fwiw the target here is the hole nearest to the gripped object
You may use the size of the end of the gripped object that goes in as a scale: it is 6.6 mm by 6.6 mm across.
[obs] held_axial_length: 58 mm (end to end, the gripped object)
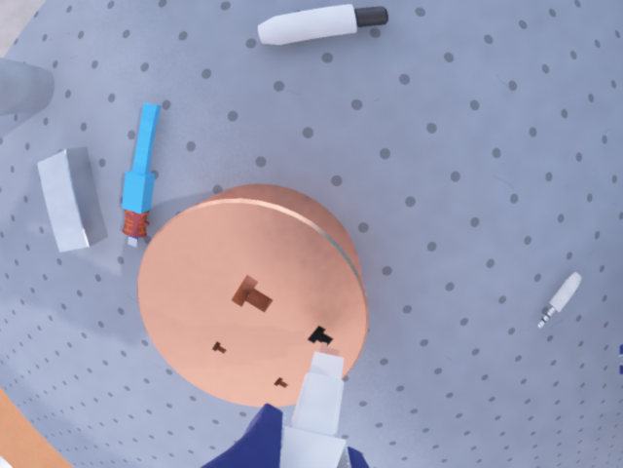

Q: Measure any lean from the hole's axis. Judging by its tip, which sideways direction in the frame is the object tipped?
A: Right
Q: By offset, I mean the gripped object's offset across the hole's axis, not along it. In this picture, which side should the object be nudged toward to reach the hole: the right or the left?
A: It should be nudged toward the left.
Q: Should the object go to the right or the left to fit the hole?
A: It should go to the left.
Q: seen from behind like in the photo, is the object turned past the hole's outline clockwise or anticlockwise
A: anticlockwise
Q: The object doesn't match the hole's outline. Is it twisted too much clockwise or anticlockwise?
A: anticlockwise
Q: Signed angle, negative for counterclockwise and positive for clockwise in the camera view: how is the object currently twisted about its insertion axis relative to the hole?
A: -23°
